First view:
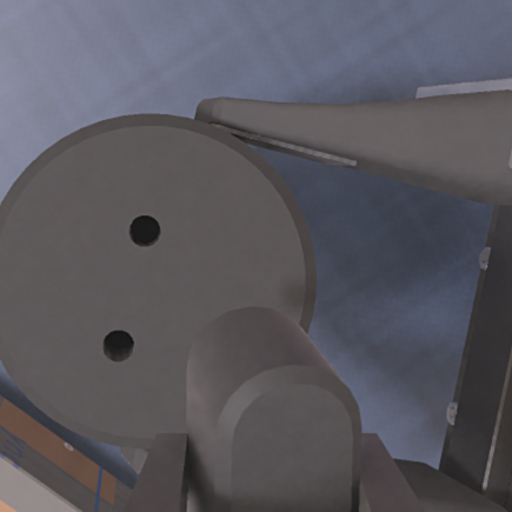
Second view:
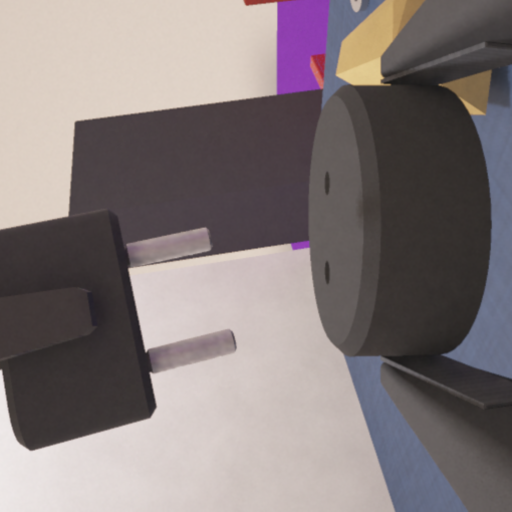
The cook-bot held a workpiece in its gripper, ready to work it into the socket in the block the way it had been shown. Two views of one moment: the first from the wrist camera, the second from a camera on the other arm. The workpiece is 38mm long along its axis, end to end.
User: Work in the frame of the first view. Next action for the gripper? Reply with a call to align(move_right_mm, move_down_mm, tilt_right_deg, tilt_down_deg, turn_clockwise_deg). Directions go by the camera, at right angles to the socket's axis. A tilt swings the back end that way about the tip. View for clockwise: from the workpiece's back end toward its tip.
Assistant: align(-13.3, -13.3, -7, -13, 14)
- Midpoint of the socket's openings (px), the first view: [131, 288]
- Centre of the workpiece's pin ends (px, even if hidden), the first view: [223, 395]
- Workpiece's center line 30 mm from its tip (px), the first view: [274, 501]
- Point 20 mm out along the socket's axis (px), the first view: [129, 299]
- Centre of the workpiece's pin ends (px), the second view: [221, 288]
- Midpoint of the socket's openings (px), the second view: [327, 228]
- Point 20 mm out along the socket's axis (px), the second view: [233, 228]
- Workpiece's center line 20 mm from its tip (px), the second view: [111, 314]
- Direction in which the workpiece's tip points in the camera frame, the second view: [0.96, -0.20, 0.21]
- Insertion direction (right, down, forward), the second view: [1.00, -0.01, 0.06]
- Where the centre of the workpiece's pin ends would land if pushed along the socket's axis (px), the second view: [345, 286]
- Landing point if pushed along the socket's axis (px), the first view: [213, 369]

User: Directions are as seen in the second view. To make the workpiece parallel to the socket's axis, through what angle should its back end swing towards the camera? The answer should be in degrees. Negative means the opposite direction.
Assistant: -8.3

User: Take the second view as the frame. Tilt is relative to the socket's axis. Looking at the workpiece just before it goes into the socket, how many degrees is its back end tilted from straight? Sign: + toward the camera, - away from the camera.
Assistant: +8.3°
